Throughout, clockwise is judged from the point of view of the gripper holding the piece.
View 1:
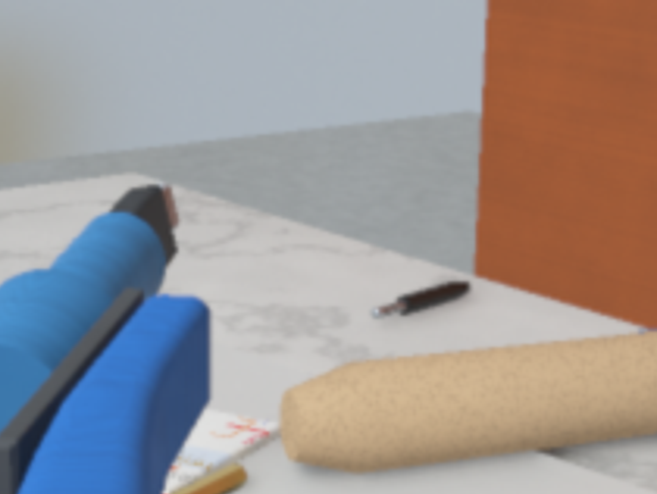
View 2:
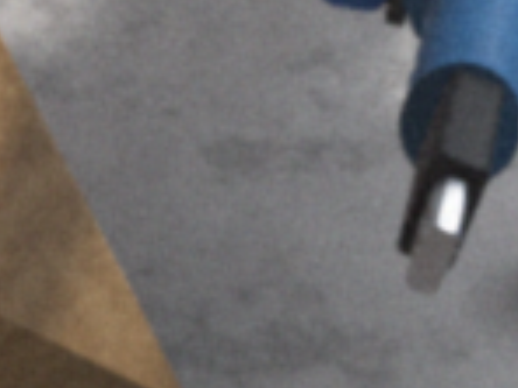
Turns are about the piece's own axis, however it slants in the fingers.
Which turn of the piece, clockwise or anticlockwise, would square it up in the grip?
Clockwise

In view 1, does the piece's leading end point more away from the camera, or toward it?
Away
